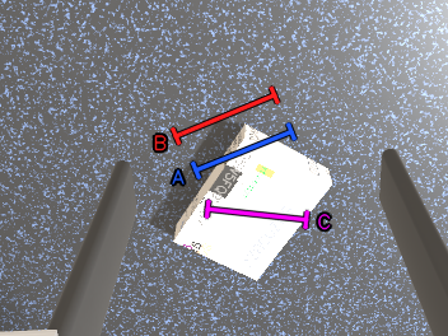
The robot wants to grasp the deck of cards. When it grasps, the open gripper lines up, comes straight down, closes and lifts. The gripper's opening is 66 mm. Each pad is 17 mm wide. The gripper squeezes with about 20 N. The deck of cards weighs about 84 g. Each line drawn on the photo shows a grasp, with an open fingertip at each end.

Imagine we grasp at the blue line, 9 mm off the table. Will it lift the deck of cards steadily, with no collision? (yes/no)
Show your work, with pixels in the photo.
Open fingertips: (195, 170) and (291, 131)
Way in: clear.
The fingers overlap it by 9 mm from their tips.
They meet a corner or a slope.
That's too steep for friction to hold.
Answer: no
